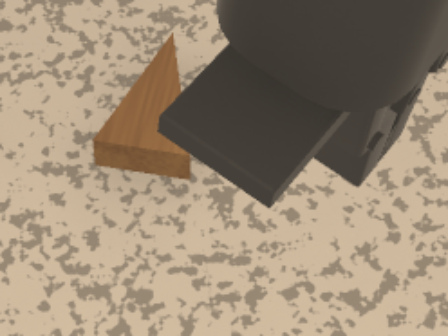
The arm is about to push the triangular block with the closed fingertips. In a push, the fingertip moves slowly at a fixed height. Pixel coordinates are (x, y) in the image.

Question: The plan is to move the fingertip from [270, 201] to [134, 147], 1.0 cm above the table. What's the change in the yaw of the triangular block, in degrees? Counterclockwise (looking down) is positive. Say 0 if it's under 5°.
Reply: -38
